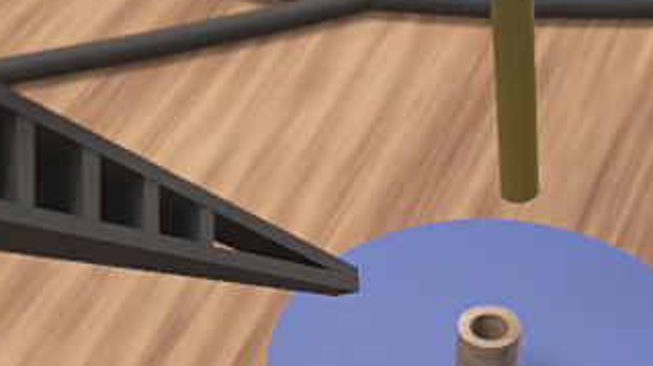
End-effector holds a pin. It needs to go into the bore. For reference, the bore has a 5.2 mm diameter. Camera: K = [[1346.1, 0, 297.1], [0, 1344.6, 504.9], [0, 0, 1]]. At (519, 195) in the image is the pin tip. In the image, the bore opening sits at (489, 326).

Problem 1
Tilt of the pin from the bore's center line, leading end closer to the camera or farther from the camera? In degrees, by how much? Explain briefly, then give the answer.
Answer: If it were straight, the pin would be seen about 53° from end-on
It's seen about 59° from end-on
Its upper end leans 59 - 53 = 6° farther from the camera, so its leading end points closer to the camera
Answer: closer, 6 degrees

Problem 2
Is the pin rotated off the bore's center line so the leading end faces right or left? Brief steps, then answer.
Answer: Leading end at (519, 195)
20 mm back along its center line: (514, 47)
If it were straight, that would be at (535, 55)
The difference has a component of 21.9 px left
At about 8.52 px/mm, that's 21.9 / 8.52 = 2.6 mm
Its upper end leans asin(2.6 / 20) = 7° that way, so its leading end points right
Answer: right

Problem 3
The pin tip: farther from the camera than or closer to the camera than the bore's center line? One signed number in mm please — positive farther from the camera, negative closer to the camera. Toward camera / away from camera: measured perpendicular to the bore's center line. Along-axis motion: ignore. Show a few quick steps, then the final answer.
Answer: Leading end at (519, 195), bore at (489, 326)
Gap along the axis ≈ 15.7 mm
Pushed straight in, it lands at (509, 288)
Its miss has a component of 39.4 px farther from the camera
Scale that way ≈ 4.89 px/mm
Offset = 39.4 / 4.89 = 8.1 mm
Answer: 8.1

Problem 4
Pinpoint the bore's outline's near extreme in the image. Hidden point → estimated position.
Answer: (488, 339)

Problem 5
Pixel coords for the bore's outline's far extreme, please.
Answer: (490, 313)

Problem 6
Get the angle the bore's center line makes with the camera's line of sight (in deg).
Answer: 48 degrees
